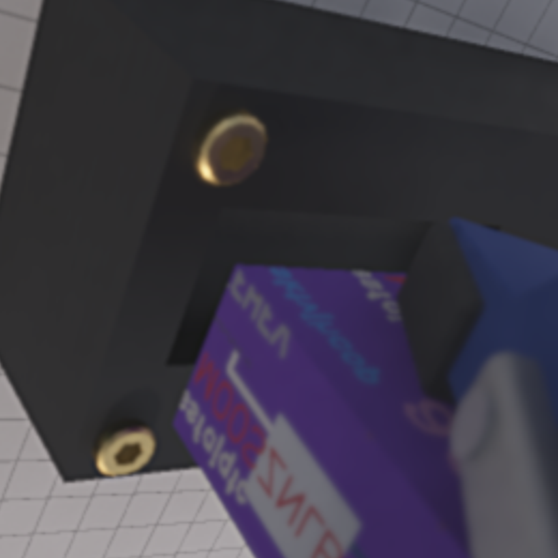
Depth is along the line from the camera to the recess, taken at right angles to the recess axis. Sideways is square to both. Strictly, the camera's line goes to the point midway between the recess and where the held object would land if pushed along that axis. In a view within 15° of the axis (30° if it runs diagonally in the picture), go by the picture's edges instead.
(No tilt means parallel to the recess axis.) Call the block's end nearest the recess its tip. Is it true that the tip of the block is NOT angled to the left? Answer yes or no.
yes

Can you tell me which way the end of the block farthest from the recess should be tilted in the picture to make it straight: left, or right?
Right

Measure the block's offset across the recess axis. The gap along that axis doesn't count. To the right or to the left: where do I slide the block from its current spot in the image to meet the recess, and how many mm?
To the right, 2.2 mm

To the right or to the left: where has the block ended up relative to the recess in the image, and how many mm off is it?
To the left, 2.2 mm

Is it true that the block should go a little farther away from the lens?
Yes
